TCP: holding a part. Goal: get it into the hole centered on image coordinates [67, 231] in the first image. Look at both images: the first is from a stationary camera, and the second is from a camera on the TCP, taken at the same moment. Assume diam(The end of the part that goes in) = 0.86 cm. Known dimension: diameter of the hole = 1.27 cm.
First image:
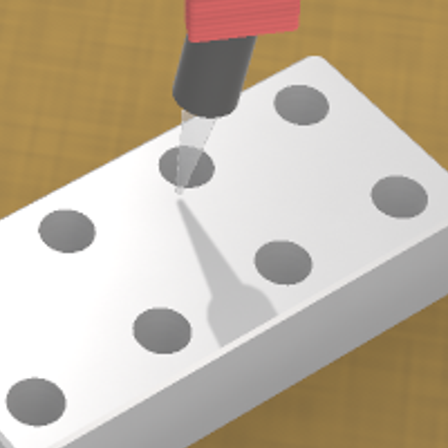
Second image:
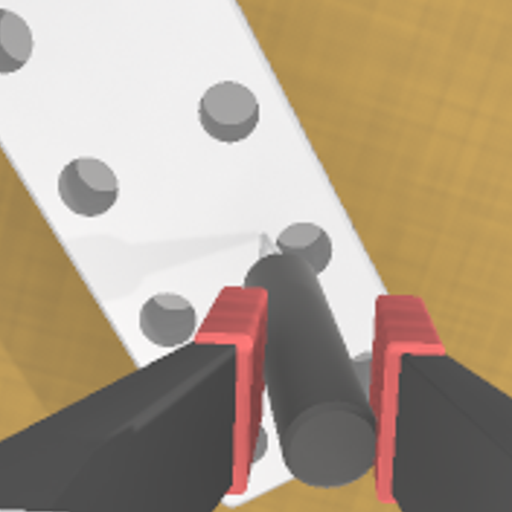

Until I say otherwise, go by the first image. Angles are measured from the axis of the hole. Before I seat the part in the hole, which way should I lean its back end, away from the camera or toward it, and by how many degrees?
Toward the camera, by 6.9 degrees.
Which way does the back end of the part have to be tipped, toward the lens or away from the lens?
Toward the lens
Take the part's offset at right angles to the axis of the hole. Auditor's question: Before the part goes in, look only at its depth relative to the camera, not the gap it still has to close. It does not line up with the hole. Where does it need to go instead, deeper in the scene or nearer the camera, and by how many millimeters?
Nearer the camera, 14 mm
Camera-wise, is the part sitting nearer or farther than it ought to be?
farther
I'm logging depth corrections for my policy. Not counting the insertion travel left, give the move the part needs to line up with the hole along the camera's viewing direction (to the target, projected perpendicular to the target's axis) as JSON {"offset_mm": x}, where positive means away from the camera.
{"offset_mm": -14}
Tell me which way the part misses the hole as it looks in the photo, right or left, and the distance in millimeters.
Right, 23 millimeters
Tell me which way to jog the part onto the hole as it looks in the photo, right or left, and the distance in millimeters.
Left, 23 millimeters
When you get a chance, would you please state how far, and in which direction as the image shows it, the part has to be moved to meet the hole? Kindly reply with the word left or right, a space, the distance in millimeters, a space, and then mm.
left 23 mm
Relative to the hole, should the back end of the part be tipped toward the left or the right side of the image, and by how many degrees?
Toward the left side, 5.1 degrees
